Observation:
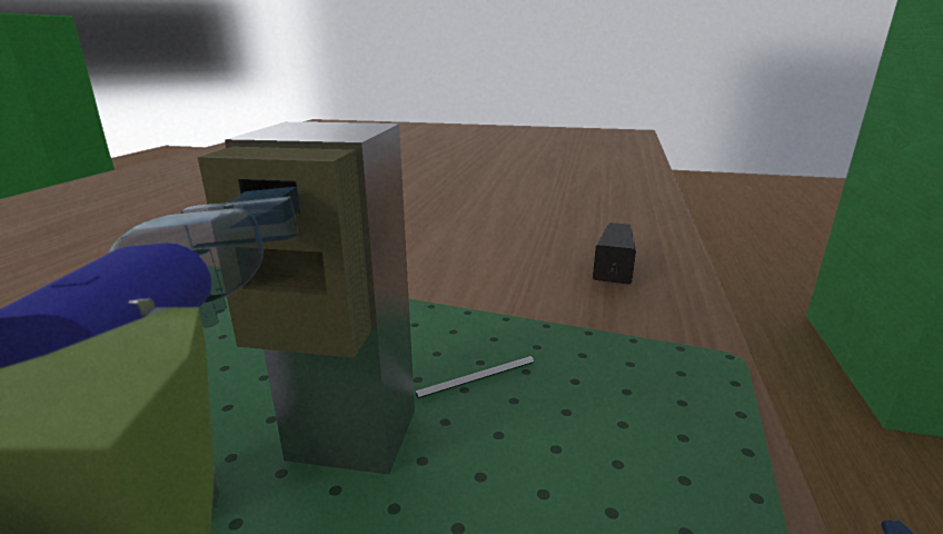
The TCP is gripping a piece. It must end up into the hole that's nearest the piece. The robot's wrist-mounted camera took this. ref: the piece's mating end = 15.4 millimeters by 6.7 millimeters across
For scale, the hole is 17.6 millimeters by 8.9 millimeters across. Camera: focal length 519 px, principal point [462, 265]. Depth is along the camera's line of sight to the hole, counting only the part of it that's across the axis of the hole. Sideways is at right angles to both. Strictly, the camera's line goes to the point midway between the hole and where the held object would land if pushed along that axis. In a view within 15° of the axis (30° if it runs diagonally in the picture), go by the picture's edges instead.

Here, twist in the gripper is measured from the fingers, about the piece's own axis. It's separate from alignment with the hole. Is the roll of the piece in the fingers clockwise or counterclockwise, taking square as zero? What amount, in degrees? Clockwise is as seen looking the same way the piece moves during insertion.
Counterclockwise, 6 deg
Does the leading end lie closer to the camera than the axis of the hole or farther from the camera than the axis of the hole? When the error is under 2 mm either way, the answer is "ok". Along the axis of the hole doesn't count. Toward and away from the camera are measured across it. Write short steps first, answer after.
Leading end at [274, 199], hole at [269, 196]
Gap along the axis ≈ 3.2 mm
Pushed straight in, it lands at [279, 196]
Its miss has a component of 8.5 px closer to the camera
Scale that way ≈ 2.83 px/mm
Offset = 8.5 / 2.83 = 3.0 mm
Answer: Closer
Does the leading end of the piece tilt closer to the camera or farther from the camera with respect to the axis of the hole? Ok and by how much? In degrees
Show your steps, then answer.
If it were straight, the piece would be seen about 34° from end-on
It's seen about 24° from end-on
Its rear end leans 34 - 24 = 10° closer to the camera, so its leading end points farther from the camera
Answer: Farther, 10 deg
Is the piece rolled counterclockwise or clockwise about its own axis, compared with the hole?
Counterclockwise
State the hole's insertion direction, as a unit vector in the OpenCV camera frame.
[0.17, -0.39, 0.90]
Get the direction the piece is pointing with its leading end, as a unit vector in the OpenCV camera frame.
[0.00, -0.35, 0.94]
